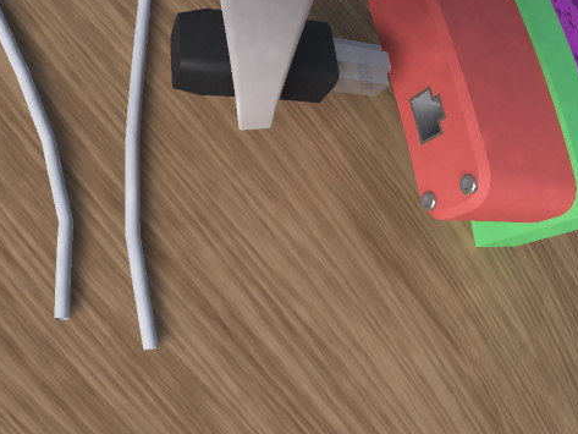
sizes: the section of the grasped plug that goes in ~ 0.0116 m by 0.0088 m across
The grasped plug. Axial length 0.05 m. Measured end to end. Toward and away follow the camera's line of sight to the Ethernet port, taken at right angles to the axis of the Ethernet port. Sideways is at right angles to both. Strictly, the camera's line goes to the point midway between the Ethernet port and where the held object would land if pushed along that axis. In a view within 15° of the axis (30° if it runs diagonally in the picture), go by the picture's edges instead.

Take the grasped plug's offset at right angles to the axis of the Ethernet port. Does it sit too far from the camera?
Yes.
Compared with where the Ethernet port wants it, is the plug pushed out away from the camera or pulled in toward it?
Pushed out
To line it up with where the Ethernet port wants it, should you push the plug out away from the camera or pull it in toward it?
Pull in
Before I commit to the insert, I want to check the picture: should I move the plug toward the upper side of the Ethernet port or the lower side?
Move it toward the lower side in the picture.
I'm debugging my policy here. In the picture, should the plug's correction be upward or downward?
Downward
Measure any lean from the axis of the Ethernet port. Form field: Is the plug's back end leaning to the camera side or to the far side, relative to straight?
The back end leans 9° to the far side.
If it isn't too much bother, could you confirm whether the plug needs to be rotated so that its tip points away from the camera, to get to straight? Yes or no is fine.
Yes
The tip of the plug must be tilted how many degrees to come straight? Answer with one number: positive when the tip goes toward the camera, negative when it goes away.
-9°
